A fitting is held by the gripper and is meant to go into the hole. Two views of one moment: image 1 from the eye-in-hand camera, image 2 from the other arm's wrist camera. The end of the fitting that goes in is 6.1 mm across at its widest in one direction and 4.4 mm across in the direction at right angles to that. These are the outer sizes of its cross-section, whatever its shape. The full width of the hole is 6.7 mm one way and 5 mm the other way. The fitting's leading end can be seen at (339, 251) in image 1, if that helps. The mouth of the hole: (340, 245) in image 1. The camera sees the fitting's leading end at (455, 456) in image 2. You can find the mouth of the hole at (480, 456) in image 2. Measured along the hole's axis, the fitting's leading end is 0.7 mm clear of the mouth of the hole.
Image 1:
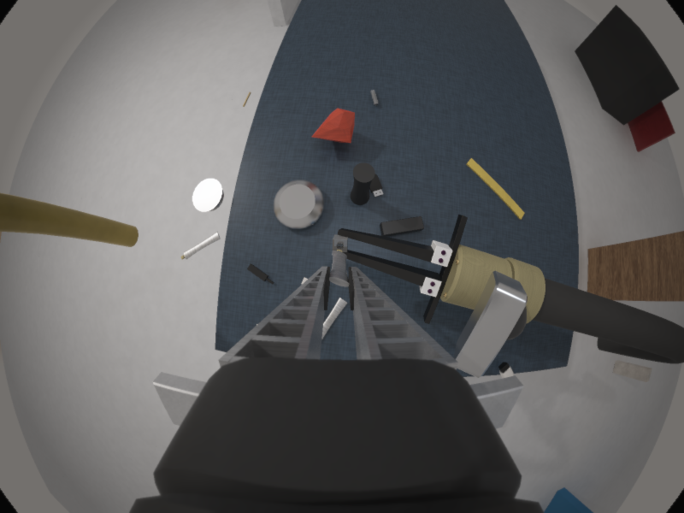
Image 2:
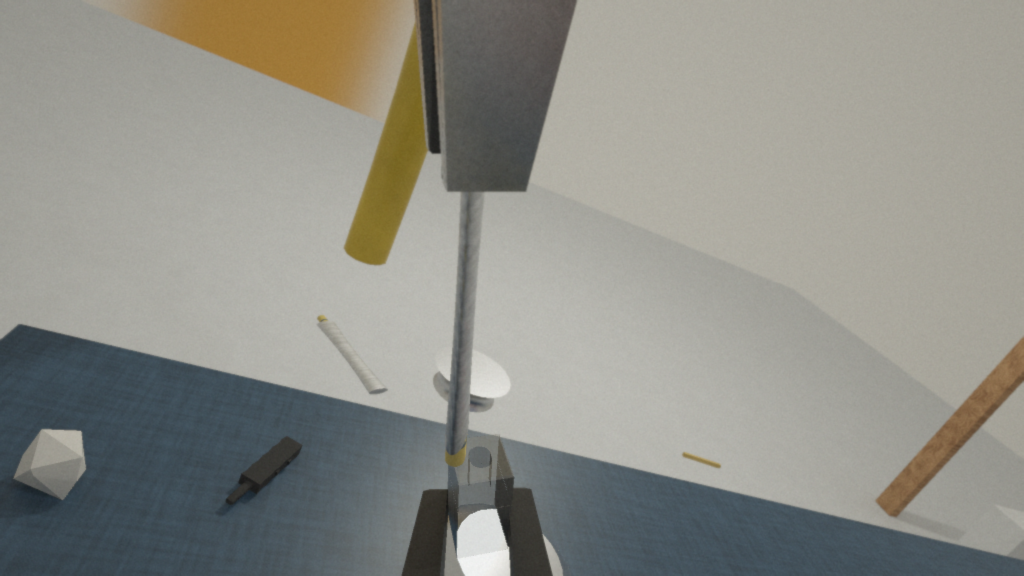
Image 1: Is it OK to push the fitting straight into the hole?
Not yet. Tilt the fitting's back end 3 degrees to the left, pivoting on its leading end. Roll it 19 degrees anticlockwise, as seen from its back end. Move the fitting 6 mm toward the top of the picture. Then guide it straight in.
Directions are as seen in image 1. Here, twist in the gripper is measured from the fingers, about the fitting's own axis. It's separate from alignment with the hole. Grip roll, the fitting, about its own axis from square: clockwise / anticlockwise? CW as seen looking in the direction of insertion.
Clockwise
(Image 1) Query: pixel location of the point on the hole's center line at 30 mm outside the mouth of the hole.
(338, 254)
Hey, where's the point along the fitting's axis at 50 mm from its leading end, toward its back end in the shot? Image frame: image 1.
(339, 267)
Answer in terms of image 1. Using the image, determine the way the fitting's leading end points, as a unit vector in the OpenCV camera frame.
[-0.01, -0.25, 0.97]
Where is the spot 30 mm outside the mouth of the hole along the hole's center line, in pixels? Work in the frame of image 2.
(485, 345)
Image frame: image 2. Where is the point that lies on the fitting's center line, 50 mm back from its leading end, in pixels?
(468, 258)
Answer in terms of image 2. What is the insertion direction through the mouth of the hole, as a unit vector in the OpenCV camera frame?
[-0.06, 0.89, 0.45]
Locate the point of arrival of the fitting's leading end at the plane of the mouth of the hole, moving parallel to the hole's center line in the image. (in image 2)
(455, 459)
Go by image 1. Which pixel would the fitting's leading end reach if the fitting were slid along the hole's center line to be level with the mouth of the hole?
(339, 251)
